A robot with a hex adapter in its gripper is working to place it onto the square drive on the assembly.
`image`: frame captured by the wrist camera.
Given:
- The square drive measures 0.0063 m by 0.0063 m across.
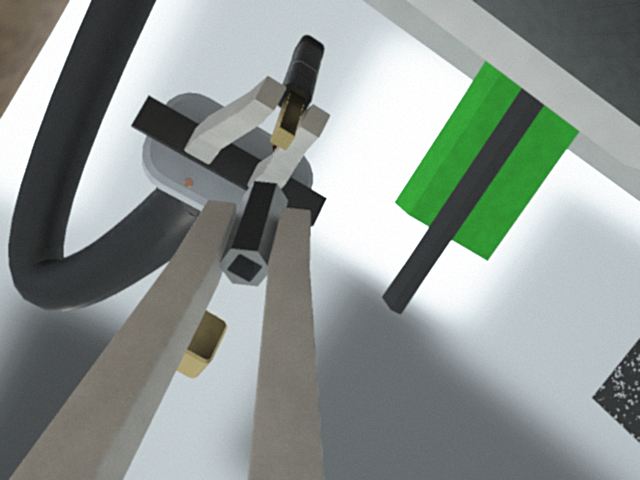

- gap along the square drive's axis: 31 mm
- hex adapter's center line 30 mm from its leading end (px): (245, 264)
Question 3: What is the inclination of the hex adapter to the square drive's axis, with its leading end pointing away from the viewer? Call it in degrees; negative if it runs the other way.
0
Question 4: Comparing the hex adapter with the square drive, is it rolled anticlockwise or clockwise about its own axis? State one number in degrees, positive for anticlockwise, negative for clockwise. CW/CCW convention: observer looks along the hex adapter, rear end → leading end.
-2
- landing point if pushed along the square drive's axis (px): (281, 146)
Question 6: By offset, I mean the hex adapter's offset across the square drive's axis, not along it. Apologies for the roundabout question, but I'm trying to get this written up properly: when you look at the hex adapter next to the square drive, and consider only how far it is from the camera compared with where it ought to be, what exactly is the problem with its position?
It's too far from the camera
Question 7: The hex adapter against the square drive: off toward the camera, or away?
away
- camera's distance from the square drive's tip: 18.7 cm
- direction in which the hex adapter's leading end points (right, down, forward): [0.09, -0.61, 0.79]
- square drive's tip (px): (282, 139)
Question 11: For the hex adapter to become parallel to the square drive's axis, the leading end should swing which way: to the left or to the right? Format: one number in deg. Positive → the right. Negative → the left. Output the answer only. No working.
0
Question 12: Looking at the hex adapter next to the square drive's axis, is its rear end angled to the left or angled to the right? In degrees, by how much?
0°
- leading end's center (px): (265, 197)
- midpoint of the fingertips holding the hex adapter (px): (259, 220)
